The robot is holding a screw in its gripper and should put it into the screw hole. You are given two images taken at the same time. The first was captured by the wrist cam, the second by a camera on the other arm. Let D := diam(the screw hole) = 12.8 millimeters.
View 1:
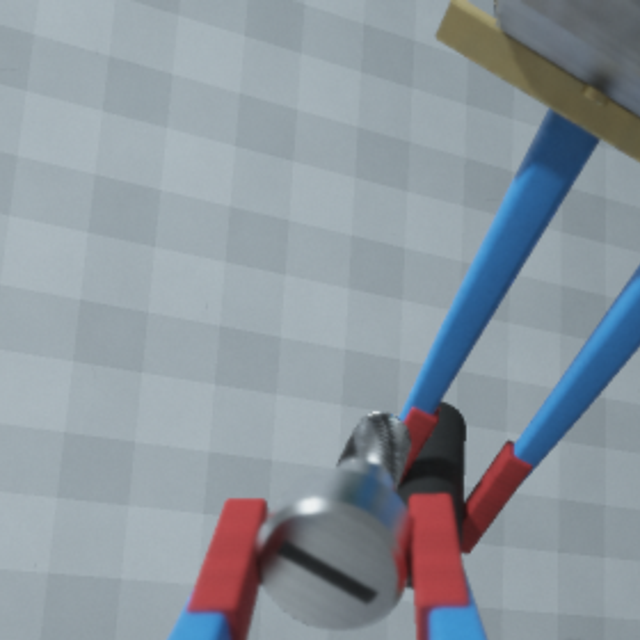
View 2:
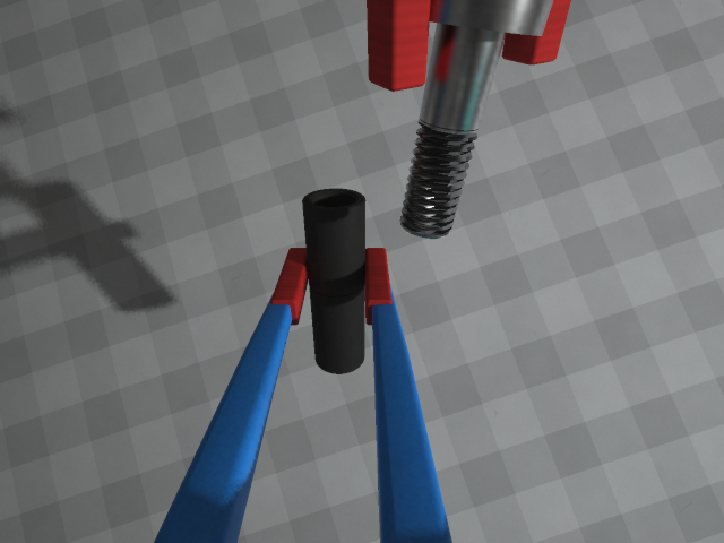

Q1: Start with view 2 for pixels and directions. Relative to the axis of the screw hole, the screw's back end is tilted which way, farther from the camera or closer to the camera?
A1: closer

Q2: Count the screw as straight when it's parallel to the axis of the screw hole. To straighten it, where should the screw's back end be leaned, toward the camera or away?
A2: It should be leaned away from the camera.

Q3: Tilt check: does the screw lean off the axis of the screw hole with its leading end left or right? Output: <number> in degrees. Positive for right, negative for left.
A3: -6

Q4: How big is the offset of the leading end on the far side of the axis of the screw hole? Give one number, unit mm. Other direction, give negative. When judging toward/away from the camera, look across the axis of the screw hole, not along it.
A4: -25.3
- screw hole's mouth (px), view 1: (421, 561)
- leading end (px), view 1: (382, 438)
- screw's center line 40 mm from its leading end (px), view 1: (341, 539)
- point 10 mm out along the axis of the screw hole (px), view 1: (418, 590)
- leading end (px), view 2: (425, 226)
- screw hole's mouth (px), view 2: (334, 198)
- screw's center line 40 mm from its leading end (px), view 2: (474, 13)
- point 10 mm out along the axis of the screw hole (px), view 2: (332, 163)
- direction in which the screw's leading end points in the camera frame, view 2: [-0.11, 0.81, 0.57]
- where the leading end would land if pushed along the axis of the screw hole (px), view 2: (424, 236)
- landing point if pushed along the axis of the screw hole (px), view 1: (383, 432)

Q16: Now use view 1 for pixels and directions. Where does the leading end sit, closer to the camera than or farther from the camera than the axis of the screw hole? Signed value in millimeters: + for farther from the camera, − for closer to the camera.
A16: -32.2

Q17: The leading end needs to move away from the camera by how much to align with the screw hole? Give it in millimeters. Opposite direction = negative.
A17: 32.2
